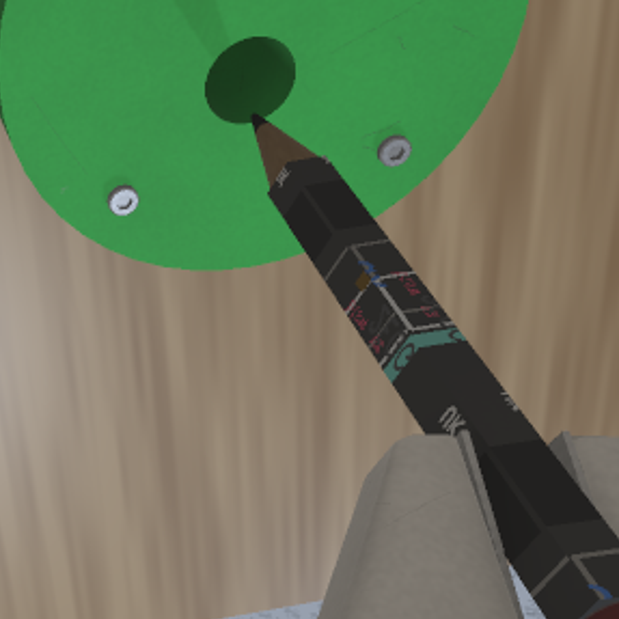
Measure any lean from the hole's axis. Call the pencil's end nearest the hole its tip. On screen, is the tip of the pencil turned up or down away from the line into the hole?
up
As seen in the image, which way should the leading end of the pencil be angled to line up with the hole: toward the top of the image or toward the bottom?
bottom
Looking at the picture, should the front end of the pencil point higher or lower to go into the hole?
lower
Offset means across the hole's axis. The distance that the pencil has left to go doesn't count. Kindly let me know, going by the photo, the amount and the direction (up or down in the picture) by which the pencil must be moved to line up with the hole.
Up, 4.7 mm
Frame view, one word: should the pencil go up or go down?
up
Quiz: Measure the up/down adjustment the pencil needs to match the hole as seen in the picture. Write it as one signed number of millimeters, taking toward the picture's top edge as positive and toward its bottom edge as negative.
+4.7 mm
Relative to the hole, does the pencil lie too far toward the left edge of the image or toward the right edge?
It lies too far toward the right edge.
